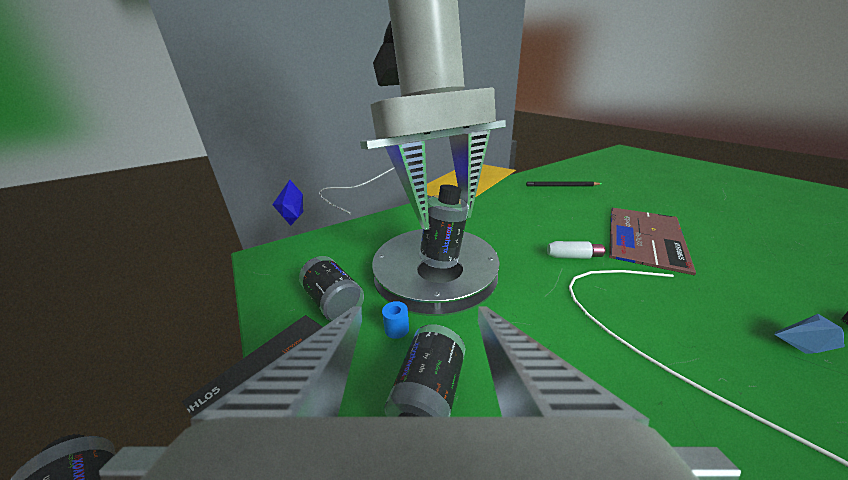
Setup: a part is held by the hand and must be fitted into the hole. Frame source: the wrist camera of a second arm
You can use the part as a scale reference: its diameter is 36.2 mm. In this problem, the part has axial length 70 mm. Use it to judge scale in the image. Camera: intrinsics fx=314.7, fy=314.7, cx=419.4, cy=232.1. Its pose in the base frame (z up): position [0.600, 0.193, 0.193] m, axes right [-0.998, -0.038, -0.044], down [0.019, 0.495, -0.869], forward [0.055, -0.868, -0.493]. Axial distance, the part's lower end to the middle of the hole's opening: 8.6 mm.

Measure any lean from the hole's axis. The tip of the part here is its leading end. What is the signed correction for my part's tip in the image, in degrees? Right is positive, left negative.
10°
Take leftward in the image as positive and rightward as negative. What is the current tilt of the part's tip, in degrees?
10°
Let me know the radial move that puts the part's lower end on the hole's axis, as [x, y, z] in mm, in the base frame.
[-1.4, 2.4, 0.0]
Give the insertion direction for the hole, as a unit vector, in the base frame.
[0.00, 0.00, -1.00]
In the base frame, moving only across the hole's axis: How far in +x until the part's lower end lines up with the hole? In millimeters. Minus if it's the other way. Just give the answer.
-1.4
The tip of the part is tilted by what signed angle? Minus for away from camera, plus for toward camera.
+5°
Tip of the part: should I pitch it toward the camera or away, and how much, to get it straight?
Away, 5°
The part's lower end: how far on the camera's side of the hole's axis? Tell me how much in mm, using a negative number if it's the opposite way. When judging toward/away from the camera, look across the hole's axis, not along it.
-2.4
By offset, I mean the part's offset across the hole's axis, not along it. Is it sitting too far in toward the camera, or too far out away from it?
Too far out away from it
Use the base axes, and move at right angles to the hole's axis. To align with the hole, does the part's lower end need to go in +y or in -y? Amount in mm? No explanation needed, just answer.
+y, 2.4 mm
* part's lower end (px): (438, 259)
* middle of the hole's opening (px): (440, 268)
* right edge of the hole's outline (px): (462, 268)
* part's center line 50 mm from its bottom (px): (447, 209)
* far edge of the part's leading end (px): (437, 251)
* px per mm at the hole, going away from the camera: 0.6
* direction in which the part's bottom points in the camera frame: [-0.13, 0.90, 0.41]
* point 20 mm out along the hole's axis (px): (439, 250)
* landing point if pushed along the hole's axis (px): (438, 266)
